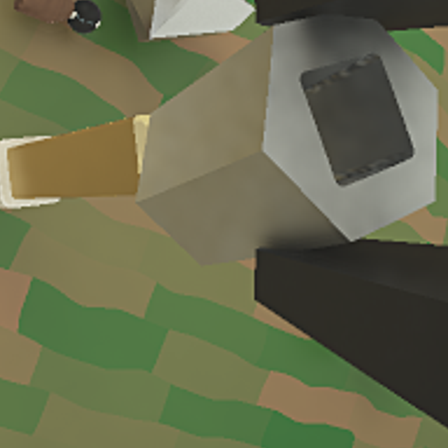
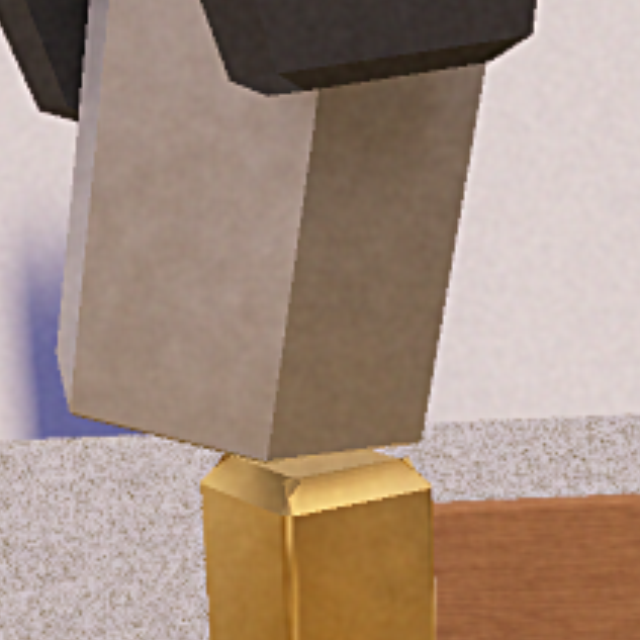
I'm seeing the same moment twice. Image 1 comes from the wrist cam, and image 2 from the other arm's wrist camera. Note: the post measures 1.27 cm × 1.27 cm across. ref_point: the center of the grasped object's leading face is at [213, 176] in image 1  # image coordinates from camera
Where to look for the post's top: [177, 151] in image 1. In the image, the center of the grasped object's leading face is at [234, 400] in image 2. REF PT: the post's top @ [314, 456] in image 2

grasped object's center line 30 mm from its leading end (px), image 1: [325, 131]
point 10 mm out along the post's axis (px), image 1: [213, 146]
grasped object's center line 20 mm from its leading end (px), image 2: [271, 120]
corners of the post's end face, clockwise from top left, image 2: [214, 454], [335, 433], [415, 458], [289, 483]
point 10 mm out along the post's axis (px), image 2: [308, 318]
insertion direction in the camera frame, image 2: [0.03, 0.95, 0.31]
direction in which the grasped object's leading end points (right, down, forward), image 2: [-0.15, 0.92, 0.36]
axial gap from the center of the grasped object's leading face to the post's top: 3.9 mm
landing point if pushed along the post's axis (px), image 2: [237, 452]
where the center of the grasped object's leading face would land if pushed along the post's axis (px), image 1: [199, 178]
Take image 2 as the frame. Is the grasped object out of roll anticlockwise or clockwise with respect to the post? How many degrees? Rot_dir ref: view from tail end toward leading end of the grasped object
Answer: anticlockwise, 9°
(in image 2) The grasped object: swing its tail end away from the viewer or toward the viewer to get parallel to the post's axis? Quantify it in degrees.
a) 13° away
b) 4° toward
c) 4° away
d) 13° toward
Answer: c
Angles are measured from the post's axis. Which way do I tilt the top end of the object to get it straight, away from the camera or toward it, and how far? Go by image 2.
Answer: Away from the camera, 4 degrees
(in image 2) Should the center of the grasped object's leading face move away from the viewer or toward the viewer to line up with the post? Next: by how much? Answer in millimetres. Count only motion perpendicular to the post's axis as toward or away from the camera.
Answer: toward, 2.2 mm
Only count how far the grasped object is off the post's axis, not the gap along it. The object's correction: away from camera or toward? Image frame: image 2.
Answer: Toward the camera.
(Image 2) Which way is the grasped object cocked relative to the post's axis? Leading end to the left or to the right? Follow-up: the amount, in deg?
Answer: left, 10°
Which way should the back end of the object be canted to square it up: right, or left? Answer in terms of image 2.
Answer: It should be canted left.
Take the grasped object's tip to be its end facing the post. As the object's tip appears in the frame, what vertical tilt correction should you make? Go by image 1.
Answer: Tip tilted up
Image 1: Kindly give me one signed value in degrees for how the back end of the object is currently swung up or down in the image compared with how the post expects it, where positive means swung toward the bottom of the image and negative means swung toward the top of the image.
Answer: -9°
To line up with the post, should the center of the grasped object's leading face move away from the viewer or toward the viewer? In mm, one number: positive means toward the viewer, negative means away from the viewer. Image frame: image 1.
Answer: 3.8
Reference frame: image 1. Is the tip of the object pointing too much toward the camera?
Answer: No
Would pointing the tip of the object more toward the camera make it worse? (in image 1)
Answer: No
